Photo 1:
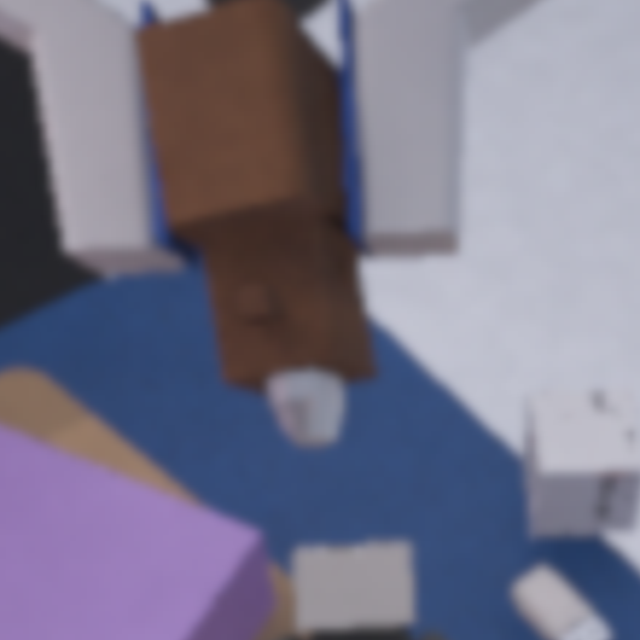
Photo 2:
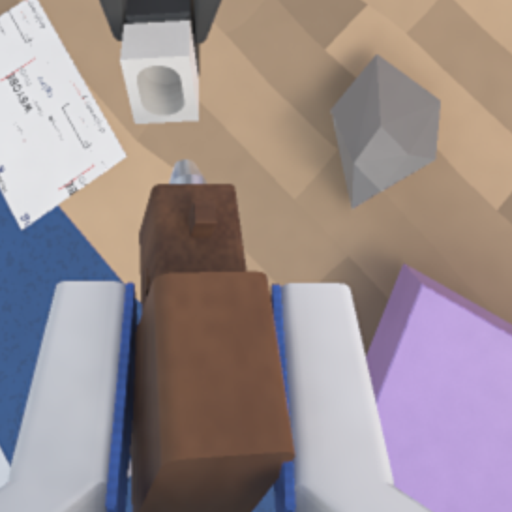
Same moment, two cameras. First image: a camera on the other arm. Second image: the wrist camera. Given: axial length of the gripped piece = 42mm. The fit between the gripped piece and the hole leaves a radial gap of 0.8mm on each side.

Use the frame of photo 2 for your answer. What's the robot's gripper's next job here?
Swing the gripped piece's back end 6 deg left and 2 deg closer to the camera, pivoting on its tip. Turn it 16 deg counterclockwise, as seen from its back end. Shift the gripped piece 4 mm left and 5 mm closer to the camera. Then push it straight in.
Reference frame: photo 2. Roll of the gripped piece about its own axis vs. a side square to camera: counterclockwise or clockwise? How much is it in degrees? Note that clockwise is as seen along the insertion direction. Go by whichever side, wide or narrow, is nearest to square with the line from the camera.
13 deg clockwise
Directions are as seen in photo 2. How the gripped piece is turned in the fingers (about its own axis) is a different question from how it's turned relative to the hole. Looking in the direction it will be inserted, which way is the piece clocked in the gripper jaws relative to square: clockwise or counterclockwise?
Clockwise
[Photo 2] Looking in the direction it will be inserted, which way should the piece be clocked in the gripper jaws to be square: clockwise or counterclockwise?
Counterclockwise
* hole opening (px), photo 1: (352,547)
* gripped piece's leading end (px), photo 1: (314,441)
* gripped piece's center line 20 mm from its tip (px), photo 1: (284,259)
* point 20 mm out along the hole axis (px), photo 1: (340,356)
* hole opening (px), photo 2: (160,91)
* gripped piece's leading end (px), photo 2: (182,171)
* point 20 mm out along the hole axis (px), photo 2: (154,201)
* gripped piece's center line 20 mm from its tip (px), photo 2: (193,301)
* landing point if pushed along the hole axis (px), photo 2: (184,110)
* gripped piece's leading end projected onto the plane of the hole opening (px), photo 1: (321,548)
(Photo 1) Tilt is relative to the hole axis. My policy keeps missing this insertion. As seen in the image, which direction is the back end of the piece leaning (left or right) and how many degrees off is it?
Left, 6 degrees
